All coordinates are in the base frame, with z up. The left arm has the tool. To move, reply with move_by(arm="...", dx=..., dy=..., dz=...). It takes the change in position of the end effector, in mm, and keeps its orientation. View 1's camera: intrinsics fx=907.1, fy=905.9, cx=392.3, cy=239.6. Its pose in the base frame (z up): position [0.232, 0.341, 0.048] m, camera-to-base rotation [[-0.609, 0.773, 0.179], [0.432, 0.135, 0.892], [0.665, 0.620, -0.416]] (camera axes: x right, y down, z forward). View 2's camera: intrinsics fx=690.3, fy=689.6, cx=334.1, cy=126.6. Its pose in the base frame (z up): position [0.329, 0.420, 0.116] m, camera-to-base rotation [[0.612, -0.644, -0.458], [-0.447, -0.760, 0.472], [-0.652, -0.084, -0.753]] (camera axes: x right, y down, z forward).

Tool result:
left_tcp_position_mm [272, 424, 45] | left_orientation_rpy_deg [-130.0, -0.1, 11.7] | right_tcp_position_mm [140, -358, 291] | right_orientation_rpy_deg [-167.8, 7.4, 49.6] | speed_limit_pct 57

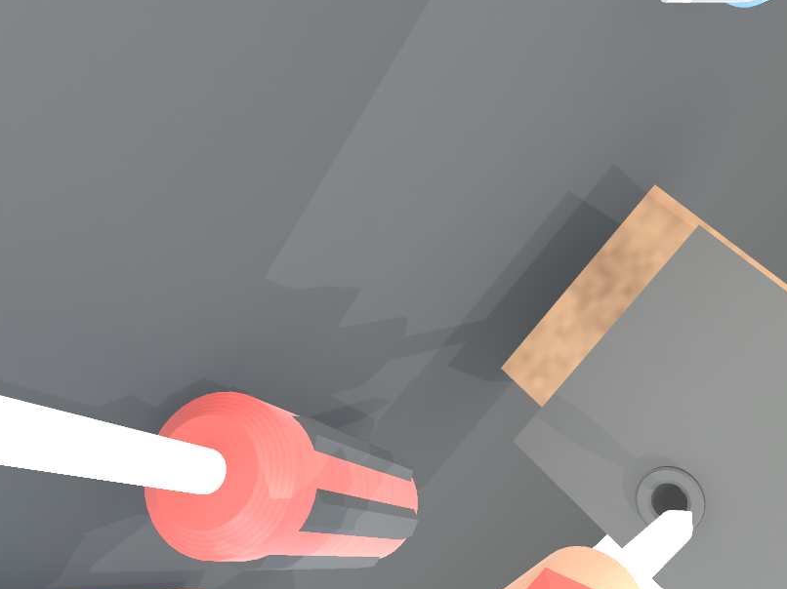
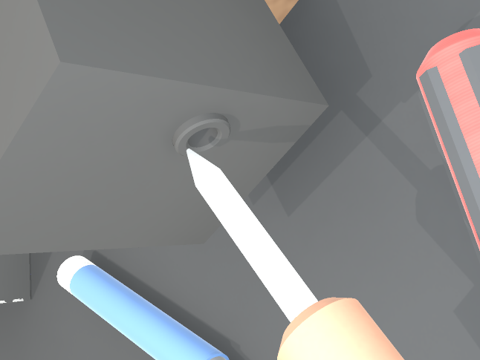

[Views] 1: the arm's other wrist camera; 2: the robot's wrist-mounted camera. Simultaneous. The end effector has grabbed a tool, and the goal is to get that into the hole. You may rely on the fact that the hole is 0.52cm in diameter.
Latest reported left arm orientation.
[-130.0, -0.1, 11.7]
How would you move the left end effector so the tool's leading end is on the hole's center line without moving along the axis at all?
move_by(arm="left", dx=1, dy=0, dz=-3)
